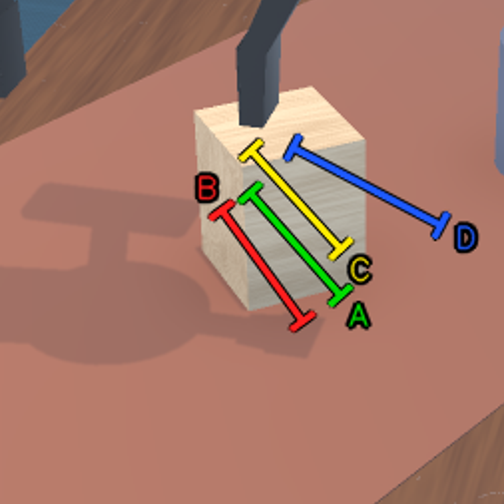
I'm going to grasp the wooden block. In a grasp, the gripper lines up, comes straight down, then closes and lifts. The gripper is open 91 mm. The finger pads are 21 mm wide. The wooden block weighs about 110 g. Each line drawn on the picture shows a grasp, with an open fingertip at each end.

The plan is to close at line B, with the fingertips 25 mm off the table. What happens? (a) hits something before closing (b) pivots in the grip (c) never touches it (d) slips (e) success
a
